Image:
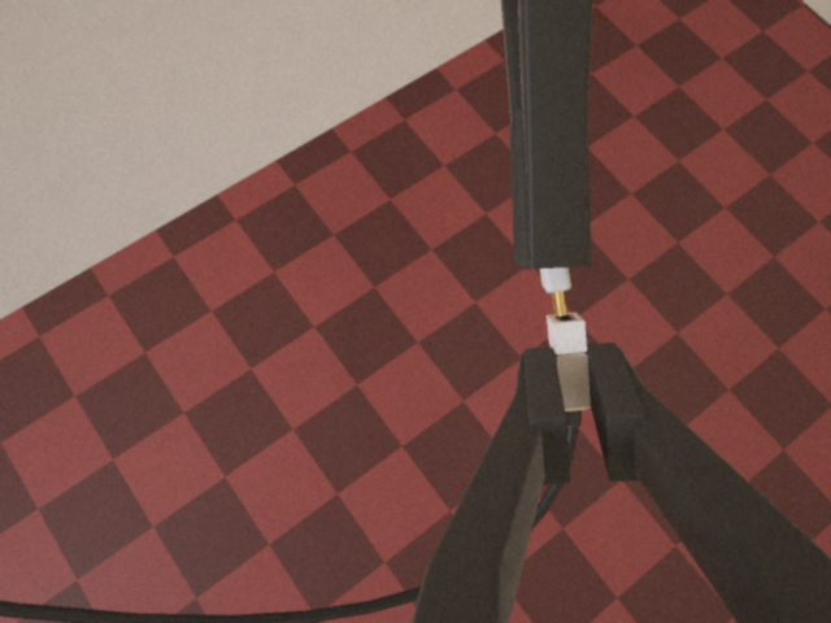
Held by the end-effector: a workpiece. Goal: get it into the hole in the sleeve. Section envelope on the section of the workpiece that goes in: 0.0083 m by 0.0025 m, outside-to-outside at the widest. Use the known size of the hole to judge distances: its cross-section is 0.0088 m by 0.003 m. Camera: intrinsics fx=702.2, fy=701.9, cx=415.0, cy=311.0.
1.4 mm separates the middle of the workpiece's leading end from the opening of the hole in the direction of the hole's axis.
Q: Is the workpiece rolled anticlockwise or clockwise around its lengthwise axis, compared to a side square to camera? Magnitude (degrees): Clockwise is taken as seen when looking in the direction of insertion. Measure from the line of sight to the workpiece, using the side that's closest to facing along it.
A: Anticlockwise, 7 degrees
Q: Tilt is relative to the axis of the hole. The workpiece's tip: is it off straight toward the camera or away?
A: Away, by 4°.
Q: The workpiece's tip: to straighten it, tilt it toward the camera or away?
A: Toward, by 4°.
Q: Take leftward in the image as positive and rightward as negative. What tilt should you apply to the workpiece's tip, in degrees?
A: 3°
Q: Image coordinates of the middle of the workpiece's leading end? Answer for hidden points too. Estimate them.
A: [560, 312]
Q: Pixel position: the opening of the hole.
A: [564, 318]
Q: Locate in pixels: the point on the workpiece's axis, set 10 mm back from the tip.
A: [554, 276]
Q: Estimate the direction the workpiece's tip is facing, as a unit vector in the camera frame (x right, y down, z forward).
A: [0.18, 0.96, 0.22]
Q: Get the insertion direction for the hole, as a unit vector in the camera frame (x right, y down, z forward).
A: [0.12, 0.98, 0.16]
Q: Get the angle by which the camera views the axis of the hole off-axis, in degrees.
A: 79 degrees
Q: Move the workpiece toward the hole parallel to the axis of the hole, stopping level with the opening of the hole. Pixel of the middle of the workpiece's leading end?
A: [560, 317]
